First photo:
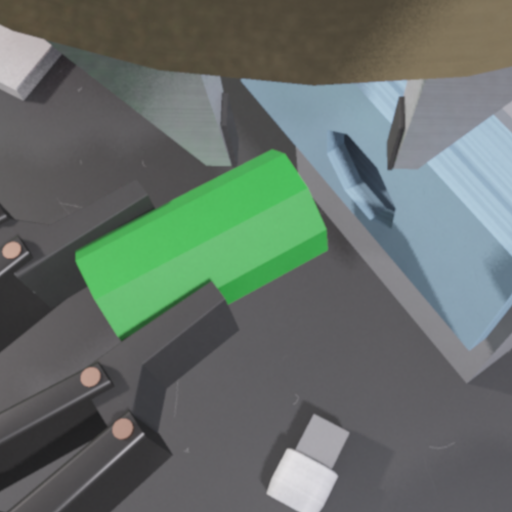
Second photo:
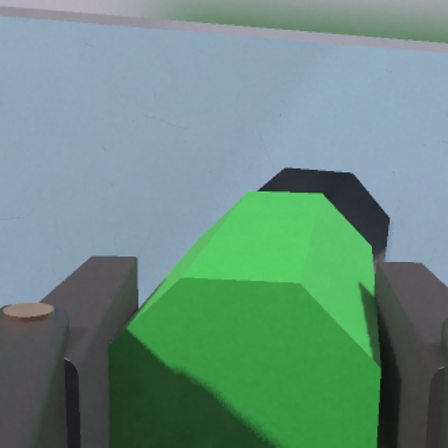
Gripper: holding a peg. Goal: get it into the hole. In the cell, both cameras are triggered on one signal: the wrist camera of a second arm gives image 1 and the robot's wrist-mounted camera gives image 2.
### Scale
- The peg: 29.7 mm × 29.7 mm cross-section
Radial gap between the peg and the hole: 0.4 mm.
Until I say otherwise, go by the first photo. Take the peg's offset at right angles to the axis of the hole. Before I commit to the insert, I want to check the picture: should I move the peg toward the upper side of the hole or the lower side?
Move it toward the lower side in the picture.

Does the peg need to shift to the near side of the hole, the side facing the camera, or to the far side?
near

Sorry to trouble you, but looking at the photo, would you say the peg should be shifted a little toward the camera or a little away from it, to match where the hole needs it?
toward

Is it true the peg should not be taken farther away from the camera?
Yes

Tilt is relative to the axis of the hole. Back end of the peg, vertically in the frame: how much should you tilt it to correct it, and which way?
6°, down

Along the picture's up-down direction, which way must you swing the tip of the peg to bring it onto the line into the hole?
Upward

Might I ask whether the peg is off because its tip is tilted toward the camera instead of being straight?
Yes
